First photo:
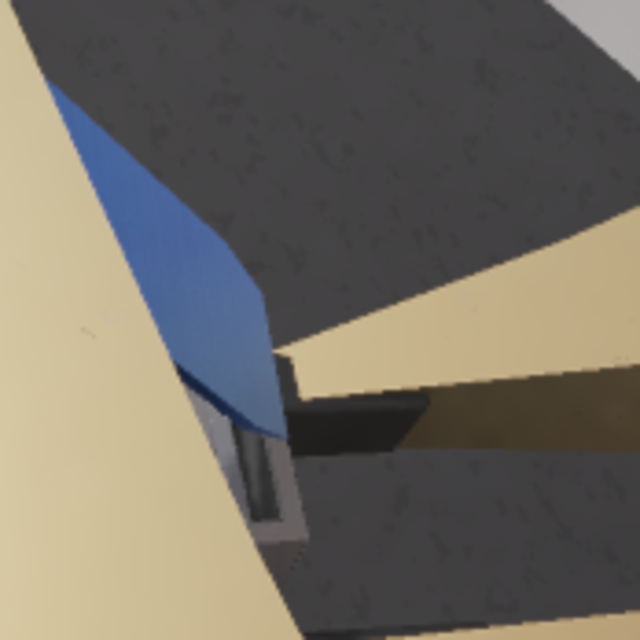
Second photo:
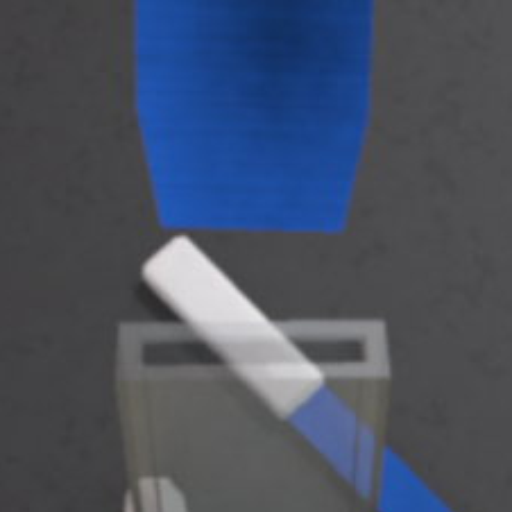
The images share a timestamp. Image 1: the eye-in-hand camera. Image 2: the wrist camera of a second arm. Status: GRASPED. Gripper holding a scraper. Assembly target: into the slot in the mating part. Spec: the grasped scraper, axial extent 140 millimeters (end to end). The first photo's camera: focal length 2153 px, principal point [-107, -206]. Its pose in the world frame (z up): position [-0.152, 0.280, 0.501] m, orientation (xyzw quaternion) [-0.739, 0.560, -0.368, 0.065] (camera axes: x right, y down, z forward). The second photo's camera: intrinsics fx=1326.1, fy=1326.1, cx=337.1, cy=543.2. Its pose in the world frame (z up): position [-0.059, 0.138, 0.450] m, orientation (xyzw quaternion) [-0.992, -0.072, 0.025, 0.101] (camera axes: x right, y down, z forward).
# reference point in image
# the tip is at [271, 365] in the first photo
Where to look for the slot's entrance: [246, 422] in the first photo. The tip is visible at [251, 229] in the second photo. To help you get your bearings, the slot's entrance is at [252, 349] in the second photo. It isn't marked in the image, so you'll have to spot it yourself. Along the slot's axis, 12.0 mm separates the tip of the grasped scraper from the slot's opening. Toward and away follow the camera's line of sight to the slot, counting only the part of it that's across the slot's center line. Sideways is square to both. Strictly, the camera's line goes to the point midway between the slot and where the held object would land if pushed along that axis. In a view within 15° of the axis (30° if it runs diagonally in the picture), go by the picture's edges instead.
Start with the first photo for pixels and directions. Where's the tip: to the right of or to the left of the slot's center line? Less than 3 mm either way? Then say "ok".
ok
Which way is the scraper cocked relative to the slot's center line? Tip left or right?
right
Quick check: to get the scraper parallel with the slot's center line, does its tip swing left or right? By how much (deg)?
left, 28°
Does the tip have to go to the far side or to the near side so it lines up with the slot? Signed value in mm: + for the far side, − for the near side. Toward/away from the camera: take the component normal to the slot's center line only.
0
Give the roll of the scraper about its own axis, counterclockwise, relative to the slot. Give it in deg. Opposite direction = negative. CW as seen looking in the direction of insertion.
-2
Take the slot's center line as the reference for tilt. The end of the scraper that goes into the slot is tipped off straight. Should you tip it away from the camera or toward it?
toward
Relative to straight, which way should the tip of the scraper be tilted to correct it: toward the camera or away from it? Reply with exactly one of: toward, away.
toward
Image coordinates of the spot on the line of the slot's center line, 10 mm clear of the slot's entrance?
[266, 376]
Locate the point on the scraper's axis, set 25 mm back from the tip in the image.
[143, 256]
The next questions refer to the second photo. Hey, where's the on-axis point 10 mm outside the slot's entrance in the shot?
[250, 249]
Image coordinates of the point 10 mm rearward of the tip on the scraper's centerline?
[253, 81]
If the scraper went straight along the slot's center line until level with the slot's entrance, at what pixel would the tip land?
[254, 350]
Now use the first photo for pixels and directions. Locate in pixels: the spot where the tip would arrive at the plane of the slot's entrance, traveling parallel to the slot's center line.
[248, 420]
